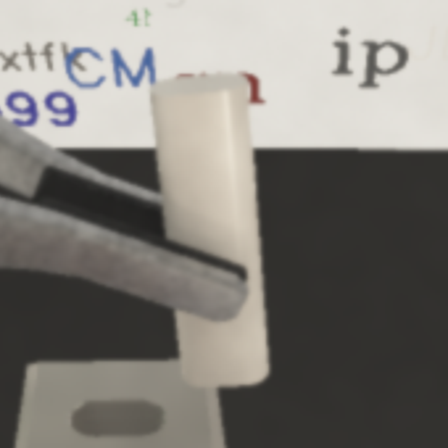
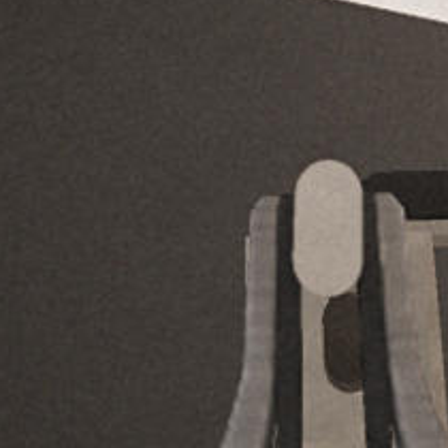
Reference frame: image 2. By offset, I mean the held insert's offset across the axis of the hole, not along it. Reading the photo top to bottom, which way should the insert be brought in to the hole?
Toward the bottom
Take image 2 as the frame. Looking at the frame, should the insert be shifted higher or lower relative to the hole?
Lower
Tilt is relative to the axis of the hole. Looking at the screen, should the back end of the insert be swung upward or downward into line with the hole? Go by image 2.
upward
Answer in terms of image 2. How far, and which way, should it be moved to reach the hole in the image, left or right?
2.7 mm right
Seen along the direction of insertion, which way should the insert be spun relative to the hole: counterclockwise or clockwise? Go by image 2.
It should be spun counterclockwise.
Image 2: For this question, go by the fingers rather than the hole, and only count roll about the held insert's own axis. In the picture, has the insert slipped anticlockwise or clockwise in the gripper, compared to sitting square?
clockwise
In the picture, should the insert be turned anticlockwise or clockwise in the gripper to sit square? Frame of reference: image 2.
anticlockwise
